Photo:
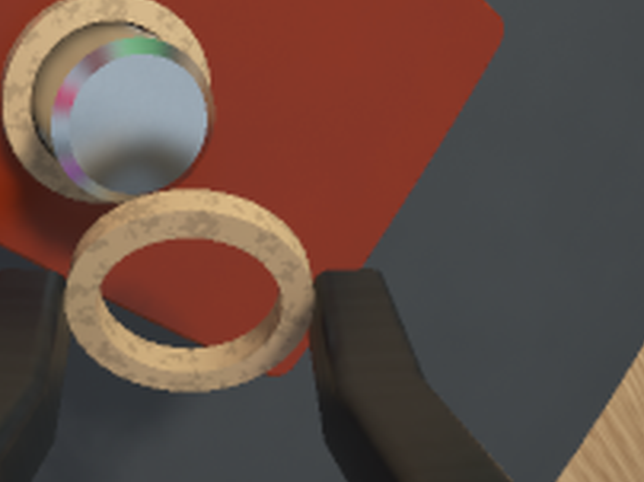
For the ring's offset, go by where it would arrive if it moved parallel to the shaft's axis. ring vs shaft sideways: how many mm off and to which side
4 mm, right
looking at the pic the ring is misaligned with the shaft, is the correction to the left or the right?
to the left
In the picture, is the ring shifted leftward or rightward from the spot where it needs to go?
It's shifted rightward.
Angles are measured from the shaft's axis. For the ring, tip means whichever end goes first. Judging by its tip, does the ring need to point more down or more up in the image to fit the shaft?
down
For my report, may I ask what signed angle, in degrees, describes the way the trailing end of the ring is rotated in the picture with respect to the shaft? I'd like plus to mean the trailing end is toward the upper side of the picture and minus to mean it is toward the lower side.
-16°
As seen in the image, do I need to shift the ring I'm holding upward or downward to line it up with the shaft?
upward
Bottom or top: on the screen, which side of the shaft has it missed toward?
bottom
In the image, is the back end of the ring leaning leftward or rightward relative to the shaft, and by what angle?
Leftward, 19°
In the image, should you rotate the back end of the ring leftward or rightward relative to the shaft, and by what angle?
Rightward, 19°
